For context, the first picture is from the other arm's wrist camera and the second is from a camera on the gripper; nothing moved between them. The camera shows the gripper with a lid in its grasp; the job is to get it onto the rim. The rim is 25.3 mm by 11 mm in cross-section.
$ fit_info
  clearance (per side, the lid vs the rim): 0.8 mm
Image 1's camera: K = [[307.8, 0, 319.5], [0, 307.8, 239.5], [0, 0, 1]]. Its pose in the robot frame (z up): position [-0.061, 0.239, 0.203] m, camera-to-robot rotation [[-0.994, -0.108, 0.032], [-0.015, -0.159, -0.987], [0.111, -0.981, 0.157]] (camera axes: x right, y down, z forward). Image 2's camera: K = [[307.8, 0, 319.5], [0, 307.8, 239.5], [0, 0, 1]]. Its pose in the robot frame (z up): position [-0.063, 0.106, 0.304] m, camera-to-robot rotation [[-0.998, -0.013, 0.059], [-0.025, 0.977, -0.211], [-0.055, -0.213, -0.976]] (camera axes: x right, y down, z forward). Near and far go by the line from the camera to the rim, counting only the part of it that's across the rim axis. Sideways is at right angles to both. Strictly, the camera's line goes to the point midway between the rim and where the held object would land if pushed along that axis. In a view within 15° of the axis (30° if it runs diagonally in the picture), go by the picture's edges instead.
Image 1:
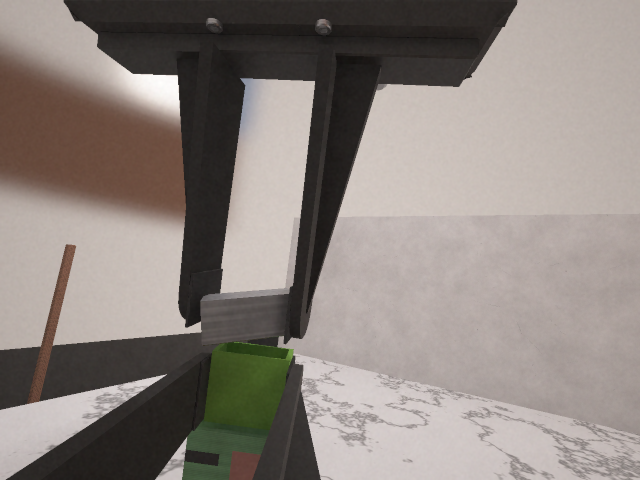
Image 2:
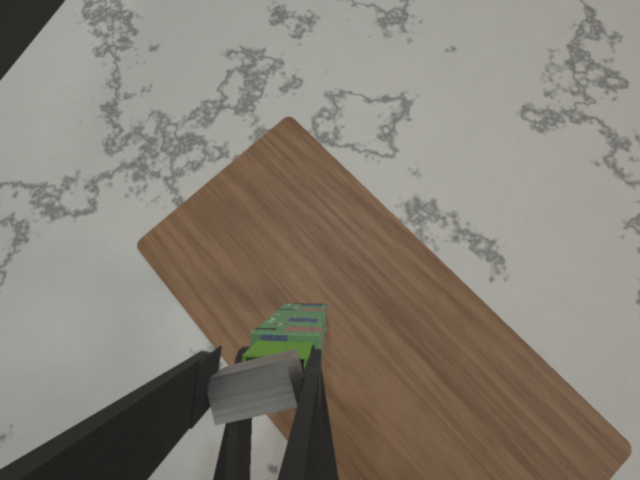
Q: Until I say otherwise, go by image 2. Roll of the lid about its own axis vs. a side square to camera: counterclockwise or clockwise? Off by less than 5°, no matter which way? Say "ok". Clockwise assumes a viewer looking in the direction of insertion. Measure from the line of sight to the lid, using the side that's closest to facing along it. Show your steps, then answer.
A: Across its leading end, its midline runs from (260, 357) to (270, 398)
Square to the camera, that would run from (252, 361) to (278, 394)
So it's rolled about 27° clockwise
So: Clockwise
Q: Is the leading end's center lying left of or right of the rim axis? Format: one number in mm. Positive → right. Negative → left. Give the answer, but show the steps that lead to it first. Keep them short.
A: Leading end at (265, 377), rim at (274, 371)
Gap along the axis ≈ 5.2 mm
Pushed straight on, it lands at (268, 372)
Its miss has a component of 4.6 px left
Scale that way ≈ 2.65 px/mm
Offset = 4.6 / 2.65 = 1.7 mm
So: -1.7
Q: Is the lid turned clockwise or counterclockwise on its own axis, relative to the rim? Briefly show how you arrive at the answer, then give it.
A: Across its leading end, its midline runs from (260, 357) to (270, 398)
Matched to the rim, that would run from (266, 356) to (264, 398)
So it's rolled about 18° counterclockwise
So: Counterclockwise
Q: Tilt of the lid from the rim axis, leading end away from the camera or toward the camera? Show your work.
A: Leading end at (265, 377)
10 mm back along its center line: (253, 388)
If it were straight, that would be at (258, 388)
The difference has a component of 2.5 px away from the camera
At about 3.09 px/mm, that's 2.5 / 3.09 = 0.8 mm
Its back end leans asin(0.8 / 10) = 5° that way, so its leading end points toward the camera
So: Toward
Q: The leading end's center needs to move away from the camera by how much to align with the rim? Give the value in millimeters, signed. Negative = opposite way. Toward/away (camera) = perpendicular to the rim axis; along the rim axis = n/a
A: -1.7
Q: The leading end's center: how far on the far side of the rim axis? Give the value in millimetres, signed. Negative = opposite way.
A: 1.7
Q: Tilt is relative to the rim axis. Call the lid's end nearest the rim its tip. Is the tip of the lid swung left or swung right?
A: It's swung right.
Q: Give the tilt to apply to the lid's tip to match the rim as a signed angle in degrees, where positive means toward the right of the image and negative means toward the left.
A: -8°
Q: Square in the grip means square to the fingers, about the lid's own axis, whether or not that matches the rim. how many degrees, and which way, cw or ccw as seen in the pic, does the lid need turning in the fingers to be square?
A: 24° cw
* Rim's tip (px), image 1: (255, 349)
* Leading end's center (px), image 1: (249, 334)
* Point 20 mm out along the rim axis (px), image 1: (262, 291)
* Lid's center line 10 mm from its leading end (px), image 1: (248, 304)
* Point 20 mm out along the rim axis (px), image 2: (262, 393)
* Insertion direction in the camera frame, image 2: [0.05, 0.08, 1.00]
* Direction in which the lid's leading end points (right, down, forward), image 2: [0.21, 0.07, 0.98]
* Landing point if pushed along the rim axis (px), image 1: (247, 349)
